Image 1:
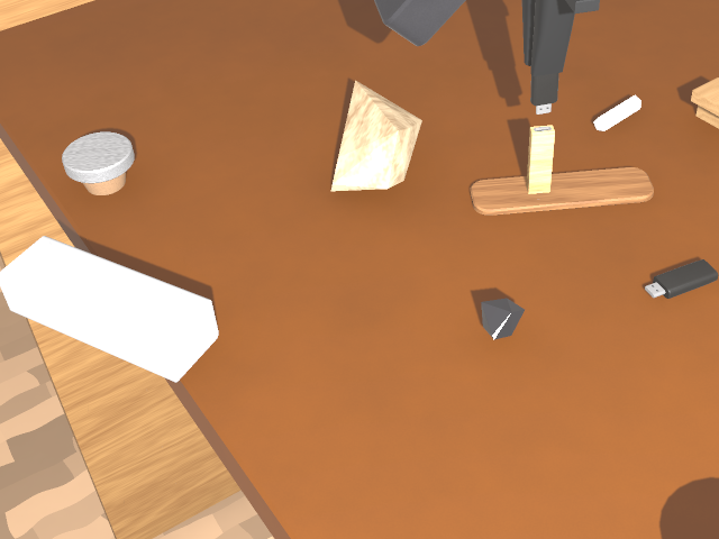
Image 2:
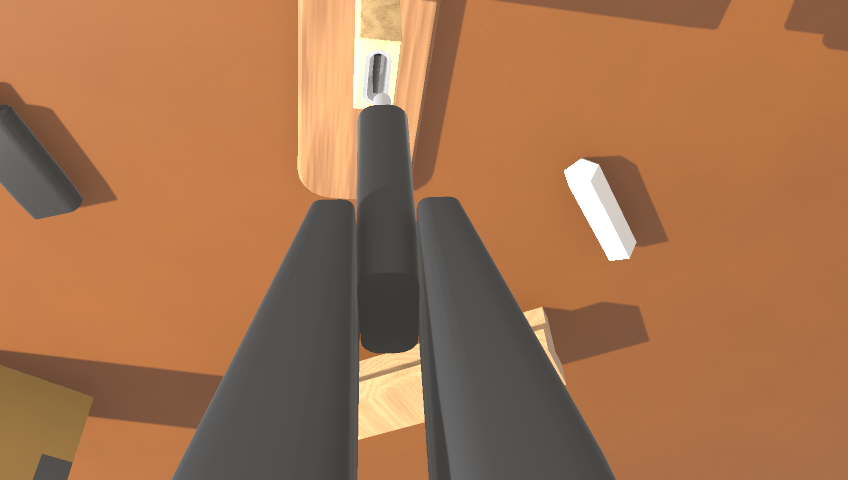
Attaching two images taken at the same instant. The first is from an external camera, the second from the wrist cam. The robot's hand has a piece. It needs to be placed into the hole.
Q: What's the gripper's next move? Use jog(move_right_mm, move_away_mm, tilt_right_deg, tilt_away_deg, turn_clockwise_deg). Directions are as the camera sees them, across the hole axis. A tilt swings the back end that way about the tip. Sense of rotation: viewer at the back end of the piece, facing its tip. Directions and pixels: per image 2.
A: jog(-0.7, -0.1, 0, 1, 7)
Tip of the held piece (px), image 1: (543,112)
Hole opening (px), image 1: (542,129)
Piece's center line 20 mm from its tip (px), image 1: (544,80)
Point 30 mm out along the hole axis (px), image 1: (545,80)
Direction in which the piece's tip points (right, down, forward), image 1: [0.08, 0.73, 0.67]
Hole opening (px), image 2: (377,77)
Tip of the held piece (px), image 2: (382,116)
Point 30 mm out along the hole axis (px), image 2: (379,211)
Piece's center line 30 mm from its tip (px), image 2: (387,269)
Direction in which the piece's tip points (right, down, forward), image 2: [-0.06, -0.70, 0.71]
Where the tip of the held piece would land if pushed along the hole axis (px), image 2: (381,78)
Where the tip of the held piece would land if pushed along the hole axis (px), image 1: (542,128)
